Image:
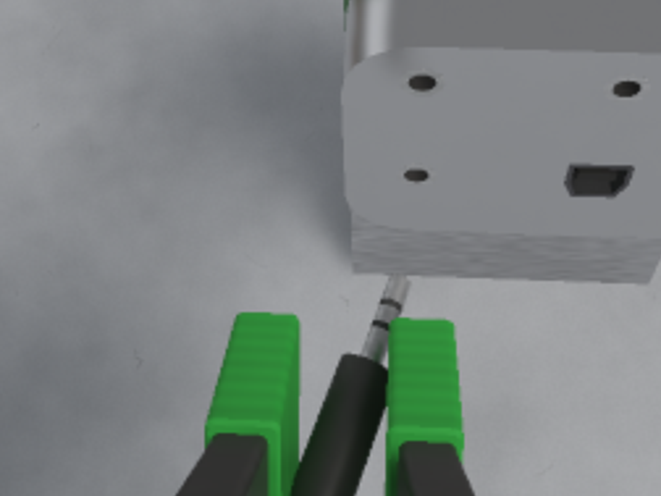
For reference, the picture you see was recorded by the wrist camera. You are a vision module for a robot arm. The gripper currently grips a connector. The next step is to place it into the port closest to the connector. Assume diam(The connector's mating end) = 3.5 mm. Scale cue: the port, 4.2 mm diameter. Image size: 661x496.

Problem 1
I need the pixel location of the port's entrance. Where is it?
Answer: (416, 175)

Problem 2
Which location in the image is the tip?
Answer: (401, 277)

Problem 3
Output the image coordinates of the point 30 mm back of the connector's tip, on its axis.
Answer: (324, 485)

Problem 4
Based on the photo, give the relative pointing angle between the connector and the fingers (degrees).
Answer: 39.6 degrees

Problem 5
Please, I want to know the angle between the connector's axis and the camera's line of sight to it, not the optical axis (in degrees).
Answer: 68.6 degrees

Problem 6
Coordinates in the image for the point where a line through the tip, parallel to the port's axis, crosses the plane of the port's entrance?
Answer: (403, 164)

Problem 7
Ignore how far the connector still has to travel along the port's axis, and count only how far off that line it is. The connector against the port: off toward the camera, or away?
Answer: toward the camera

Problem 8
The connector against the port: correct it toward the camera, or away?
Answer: away

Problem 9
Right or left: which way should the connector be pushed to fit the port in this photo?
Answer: It should be pushed to the right.

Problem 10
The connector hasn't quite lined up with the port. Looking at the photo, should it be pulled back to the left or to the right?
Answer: It should be pulled back to the right.

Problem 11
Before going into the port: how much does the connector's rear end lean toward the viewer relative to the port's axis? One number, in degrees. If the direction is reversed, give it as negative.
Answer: -2.8

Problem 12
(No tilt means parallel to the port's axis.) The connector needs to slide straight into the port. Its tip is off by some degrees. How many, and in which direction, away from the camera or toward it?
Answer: 2.8 degrees, toward the camera.

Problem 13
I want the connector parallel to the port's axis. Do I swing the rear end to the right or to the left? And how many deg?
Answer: right, 18.6 degrees

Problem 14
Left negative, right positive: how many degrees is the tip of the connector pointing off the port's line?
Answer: 18.6°
